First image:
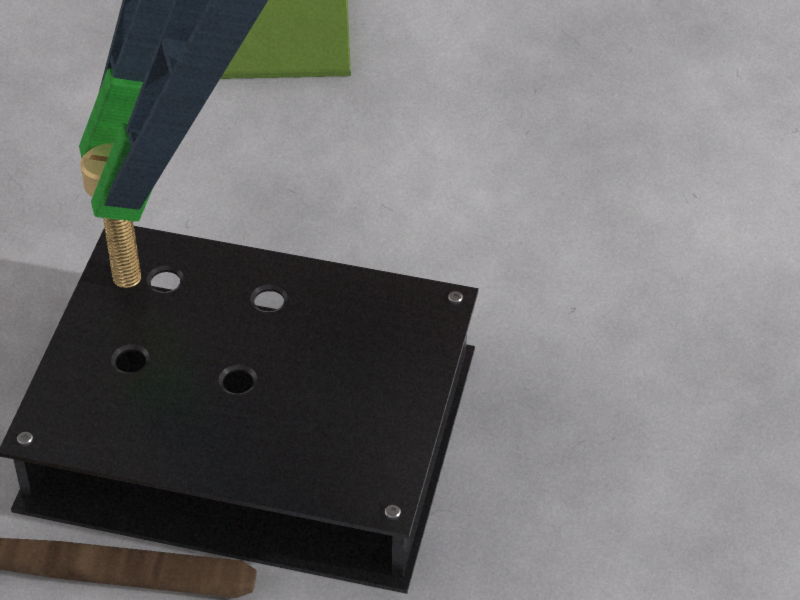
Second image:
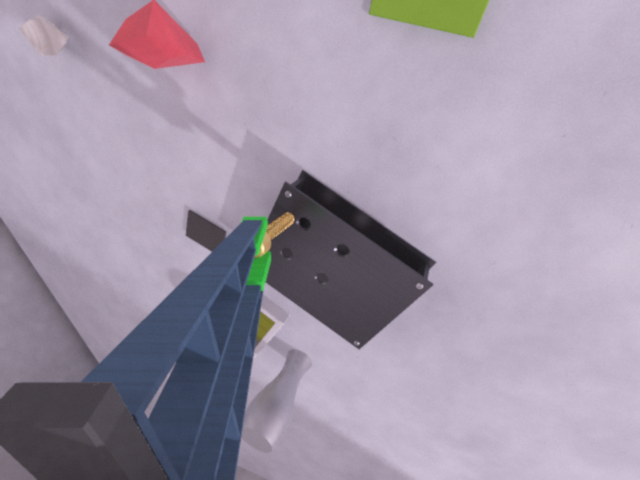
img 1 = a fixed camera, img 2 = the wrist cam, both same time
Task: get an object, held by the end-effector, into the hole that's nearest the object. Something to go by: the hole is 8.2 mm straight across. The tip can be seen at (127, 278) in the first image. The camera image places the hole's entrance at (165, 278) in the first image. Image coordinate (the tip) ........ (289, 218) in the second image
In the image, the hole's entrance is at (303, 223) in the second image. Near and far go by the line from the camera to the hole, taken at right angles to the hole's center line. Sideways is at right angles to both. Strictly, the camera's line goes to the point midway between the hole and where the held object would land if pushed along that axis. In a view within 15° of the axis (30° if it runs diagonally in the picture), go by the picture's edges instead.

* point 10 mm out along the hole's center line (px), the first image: (162, 254)
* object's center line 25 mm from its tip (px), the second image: (268, 233)
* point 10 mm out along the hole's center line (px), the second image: (296, 230)
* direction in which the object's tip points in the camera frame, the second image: [0.38, -0.40, 0.83]
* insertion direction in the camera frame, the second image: [0.38, -0.47, 0.79]
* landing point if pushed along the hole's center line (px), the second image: (289, 217)
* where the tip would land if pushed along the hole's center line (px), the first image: (127, 280)
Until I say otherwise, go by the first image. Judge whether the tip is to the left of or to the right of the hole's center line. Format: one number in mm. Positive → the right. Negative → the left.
-10.4
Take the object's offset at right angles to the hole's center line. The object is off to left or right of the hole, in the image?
Left
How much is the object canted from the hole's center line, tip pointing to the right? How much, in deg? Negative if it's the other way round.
1
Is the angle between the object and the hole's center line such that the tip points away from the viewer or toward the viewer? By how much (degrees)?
toward, 4 degrees
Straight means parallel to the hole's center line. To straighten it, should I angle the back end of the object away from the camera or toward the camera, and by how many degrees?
Toward the camera, 4 degrees
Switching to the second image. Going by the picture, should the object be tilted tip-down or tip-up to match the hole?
tip-up
